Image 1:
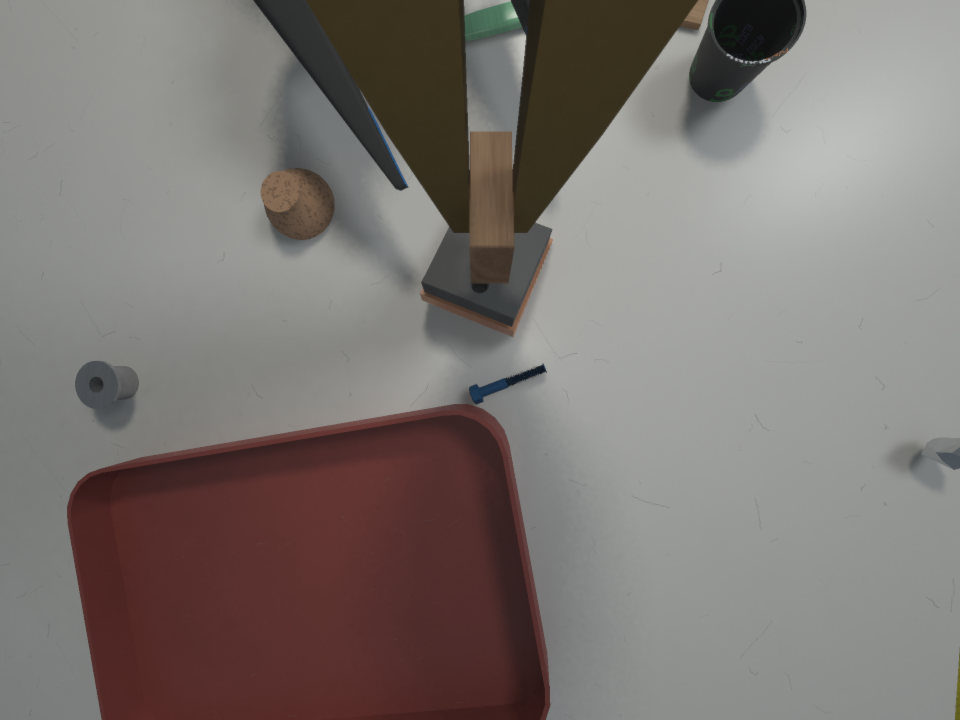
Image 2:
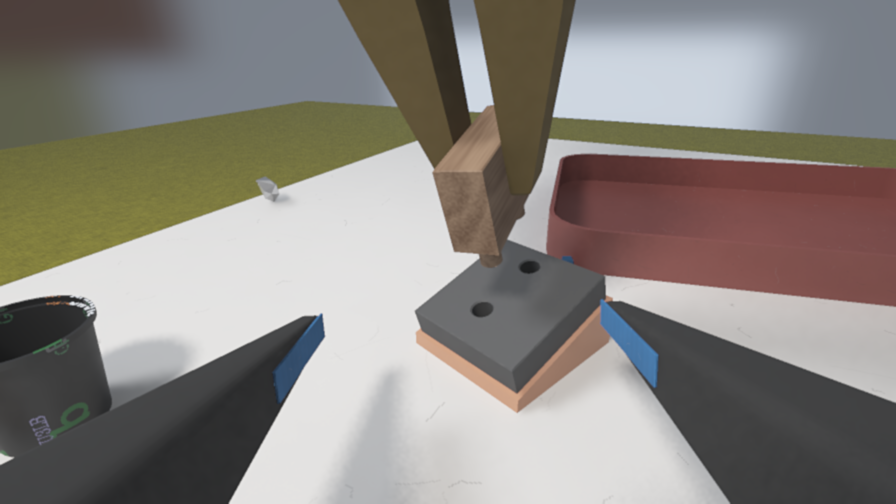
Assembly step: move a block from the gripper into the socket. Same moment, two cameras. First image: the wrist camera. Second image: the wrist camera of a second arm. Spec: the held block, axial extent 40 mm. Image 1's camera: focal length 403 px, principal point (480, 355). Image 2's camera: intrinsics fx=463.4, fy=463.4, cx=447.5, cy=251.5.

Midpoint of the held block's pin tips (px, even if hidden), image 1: (488, 245)
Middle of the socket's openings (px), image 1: (490, 261)
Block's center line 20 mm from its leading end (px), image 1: (490, 219)
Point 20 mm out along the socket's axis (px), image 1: (491, 239)
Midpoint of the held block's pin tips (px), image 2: (504, 237)
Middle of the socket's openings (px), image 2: (506, 286)
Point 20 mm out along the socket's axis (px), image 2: (498, 244)
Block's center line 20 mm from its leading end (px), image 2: (495, 189)
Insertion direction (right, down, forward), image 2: [0.22, 0.78, 0.58]
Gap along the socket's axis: 21.0 mm
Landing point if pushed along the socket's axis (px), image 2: (512, 281)
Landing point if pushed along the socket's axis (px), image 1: (488, 267)
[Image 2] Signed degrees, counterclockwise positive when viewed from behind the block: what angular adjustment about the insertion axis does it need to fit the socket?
-23
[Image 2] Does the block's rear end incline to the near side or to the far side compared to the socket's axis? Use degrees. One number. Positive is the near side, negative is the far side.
0
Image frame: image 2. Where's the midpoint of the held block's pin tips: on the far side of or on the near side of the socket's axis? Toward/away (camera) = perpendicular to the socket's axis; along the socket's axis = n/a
Far side
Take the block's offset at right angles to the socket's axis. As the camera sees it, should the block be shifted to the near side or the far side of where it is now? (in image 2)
the near side
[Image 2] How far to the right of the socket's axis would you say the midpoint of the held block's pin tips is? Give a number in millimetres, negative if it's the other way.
2.5
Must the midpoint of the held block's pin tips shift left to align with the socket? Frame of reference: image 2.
Yes
